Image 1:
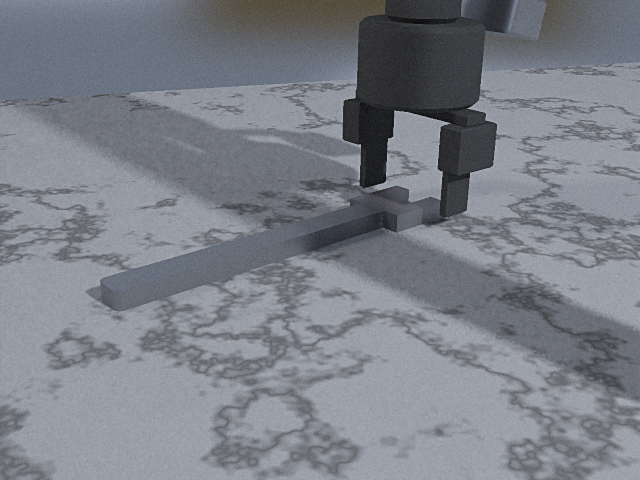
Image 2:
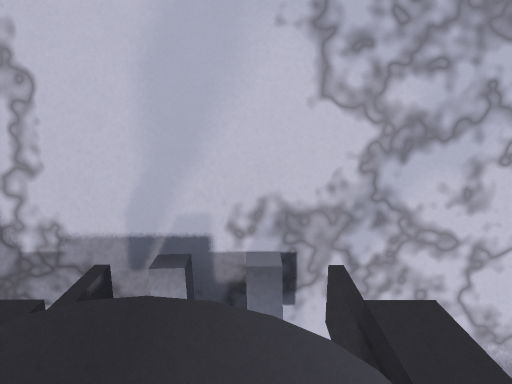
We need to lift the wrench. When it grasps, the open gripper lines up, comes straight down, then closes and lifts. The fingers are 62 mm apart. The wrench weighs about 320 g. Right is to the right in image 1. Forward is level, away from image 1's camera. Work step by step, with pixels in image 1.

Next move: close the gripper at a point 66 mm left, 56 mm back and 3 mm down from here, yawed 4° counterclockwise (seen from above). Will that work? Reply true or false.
Open fingertips: [260, 220] and [338, 253]
Their height above the table: 5 mm
Way in: clear.
The fingers overlap it by 5 mm from their tips.
Width at the pads: 17 mm
Once gripped, the pads press on it head-on.
Weight: about 320 g
Center of mass: [300, 237], 1 mm horizontally from the middle of where it's gripped
The pads can hold that.
Answer: true
